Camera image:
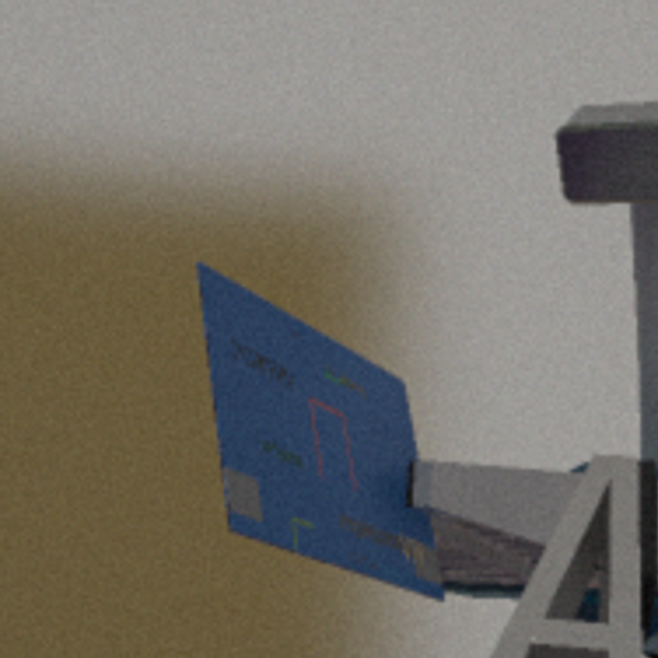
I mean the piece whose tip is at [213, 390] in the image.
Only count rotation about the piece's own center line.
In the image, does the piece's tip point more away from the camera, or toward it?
Toward

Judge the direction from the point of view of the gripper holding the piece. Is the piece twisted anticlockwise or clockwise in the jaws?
Clockwise

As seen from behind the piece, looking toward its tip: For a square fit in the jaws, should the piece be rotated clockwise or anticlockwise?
Anticlockwise
